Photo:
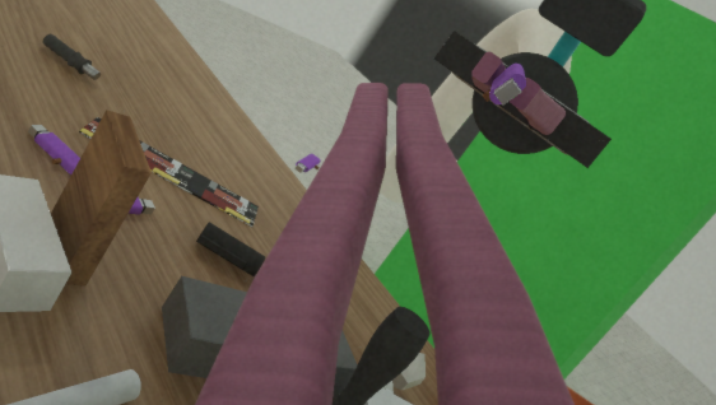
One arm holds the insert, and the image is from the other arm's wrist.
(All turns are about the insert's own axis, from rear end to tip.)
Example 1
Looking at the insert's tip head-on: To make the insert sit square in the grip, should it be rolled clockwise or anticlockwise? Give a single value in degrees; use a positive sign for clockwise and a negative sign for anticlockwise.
-18
